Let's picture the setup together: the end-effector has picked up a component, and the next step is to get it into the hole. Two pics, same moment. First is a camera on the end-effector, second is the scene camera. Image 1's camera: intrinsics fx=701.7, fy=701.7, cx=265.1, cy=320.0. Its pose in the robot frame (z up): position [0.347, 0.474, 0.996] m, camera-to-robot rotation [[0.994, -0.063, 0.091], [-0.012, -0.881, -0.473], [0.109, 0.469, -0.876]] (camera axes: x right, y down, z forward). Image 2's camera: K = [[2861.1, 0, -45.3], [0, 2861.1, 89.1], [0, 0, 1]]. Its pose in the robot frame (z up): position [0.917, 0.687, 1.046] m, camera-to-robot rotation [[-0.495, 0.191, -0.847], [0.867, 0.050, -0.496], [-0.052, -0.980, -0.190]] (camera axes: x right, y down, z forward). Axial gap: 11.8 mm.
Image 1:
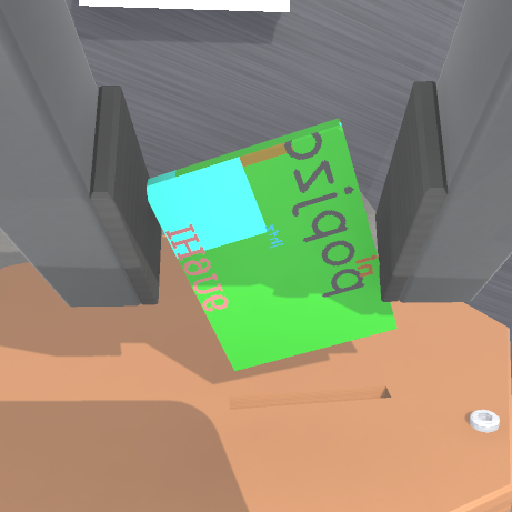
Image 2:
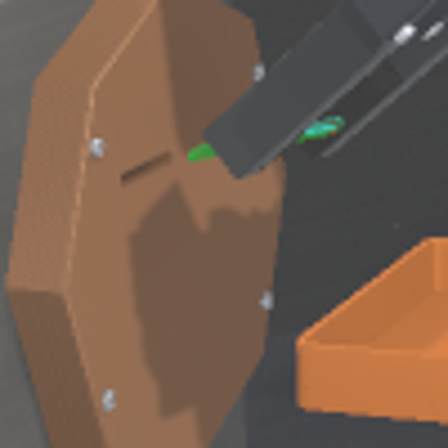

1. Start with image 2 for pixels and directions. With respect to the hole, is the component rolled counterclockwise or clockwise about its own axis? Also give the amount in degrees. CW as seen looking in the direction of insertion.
6° clockwise
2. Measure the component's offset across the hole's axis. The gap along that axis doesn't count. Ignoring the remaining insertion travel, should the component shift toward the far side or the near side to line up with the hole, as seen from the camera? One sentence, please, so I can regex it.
It should shift toward the far side.
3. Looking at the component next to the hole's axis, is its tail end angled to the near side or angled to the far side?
Far side
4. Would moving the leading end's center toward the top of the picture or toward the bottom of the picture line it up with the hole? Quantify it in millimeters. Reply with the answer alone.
4.3 mm down
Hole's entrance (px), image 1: [309, 397]
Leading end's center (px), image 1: [314, 346]
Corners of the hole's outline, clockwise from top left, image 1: [228, 397], [385, 385], [391, 397], [230, 409]
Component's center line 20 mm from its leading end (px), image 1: [271, 236]
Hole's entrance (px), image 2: [146, 169]
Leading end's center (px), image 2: [195, 152]
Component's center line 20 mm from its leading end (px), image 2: [285, 135]
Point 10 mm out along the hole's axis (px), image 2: [187, 171]
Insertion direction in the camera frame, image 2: [-0.87, -0.05, 0.50]
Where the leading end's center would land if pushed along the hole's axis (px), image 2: [146, 149]
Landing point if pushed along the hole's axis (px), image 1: [312, 413]
